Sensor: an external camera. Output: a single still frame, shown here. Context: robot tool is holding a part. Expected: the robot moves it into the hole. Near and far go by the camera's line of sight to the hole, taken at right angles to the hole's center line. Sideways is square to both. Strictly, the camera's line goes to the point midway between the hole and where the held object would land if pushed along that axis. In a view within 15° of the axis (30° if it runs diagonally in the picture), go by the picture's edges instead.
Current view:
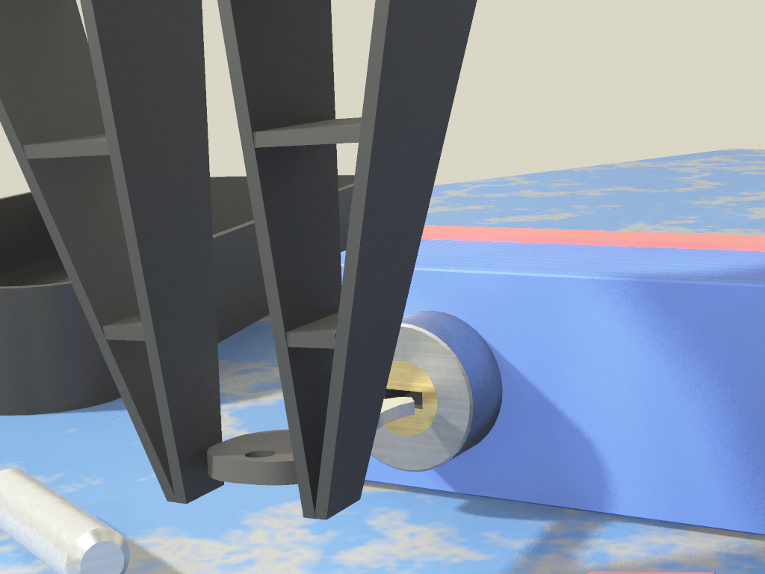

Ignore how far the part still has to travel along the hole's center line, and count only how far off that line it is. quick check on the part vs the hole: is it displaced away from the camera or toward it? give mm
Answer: toward the camera, 1.6 mm
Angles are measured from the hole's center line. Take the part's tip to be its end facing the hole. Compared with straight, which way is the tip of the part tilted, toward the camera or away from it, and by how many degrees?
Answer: Away from the camera, 3.4°
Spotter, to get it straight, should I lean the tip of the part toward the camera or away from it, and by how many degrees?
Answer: Toward the camera, 3.4°
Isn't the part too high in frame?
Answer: No
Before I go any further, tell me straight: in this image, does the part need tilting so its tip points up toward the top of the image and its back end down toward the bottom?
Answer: Yes
